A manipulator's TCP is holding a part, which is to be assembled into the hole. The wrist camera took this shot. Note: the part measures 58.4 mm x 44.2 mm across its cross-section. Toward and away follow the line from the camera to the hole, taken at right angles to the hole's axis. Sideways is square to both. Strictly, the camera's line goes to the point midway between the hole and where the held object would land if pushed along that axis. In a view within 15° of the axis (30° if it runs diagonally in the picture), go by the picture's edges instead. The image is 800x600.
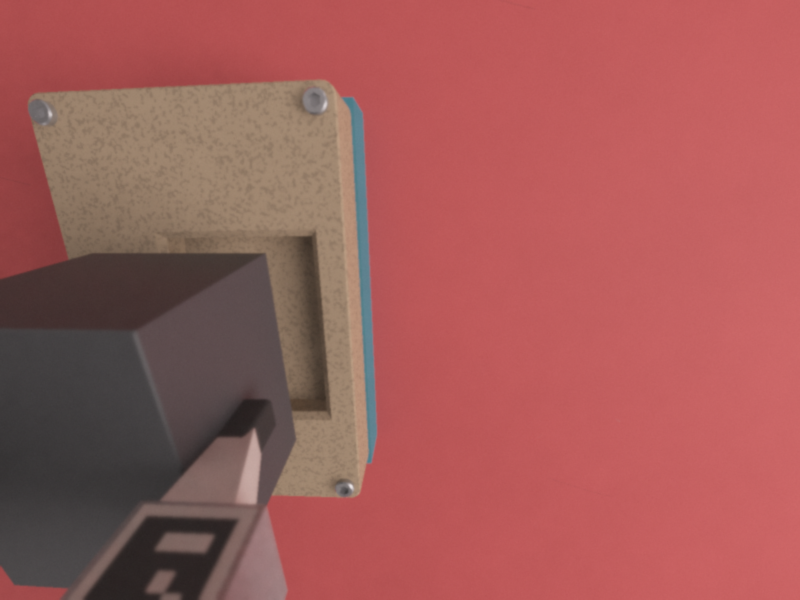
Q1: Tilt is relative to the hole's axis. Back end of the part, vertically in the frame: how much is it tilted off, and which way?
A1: 6°, down
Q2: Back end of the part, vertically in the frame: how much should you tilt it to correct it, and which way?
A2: 6°, up
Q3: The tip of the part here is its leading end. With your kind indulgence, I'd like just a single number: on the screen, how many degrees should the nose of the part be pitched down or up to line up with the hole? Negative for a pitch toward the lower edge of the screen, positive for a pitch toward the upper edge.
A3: -6°
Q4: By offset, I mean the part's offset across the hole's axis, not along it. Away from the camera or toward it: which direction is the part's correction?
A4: Toward the camera.
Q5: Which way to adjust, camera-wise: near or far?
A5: Near.
